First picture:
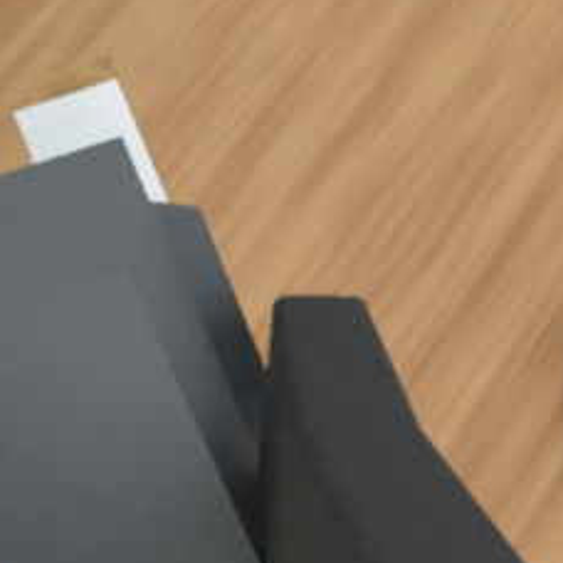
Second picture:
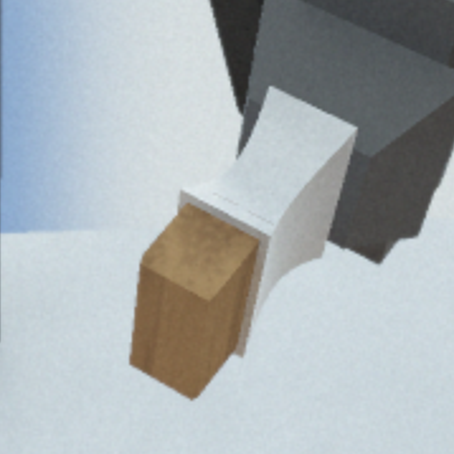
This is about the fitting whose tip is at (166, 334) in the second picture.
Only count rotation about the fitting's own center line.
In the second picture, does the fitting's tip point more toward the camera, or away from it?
Toward
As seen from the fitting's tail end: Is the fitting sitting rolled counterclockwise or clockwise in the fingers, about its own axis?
Counterclockwise
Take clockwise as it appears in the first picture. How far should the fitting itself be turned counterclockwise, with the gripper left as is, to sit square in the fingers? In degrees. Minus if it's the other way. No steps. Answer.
-22
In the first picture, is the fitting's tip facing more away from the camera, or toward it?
Away
